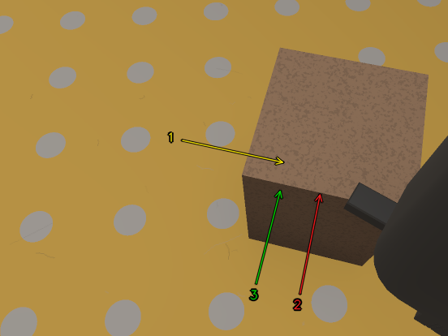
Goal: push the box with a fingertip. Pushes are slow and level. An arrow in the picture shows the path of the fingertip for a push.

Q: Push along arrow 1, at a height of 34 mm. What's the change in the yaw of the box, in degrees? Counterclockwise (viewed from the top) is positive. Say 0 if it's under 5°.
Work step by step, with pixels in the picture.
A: The push goes from (182, 140) to (282, 162).
In the picture, it goes mostly right.
The center of mass is at (325, 168). Projected to the push's height, it's at (323, 174).
The push's line passes through the center of mass.
Pushing right, through the center of mass, slides it with almost no turn.
Answer: 0
